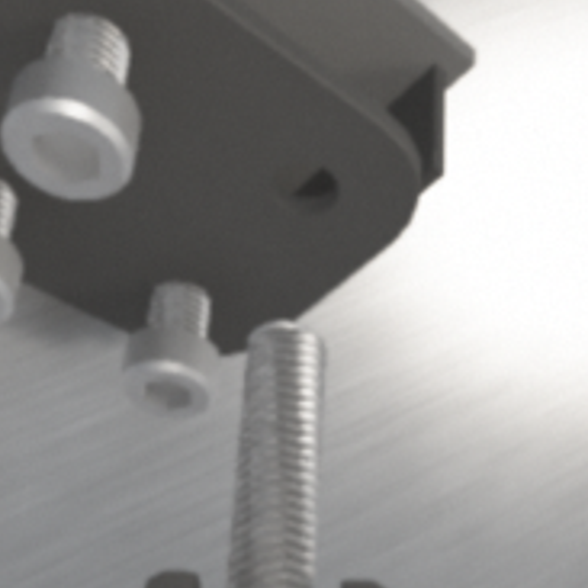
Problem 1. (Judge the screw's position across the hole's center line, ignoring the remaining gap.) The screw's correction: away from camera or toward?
Away from the camera.
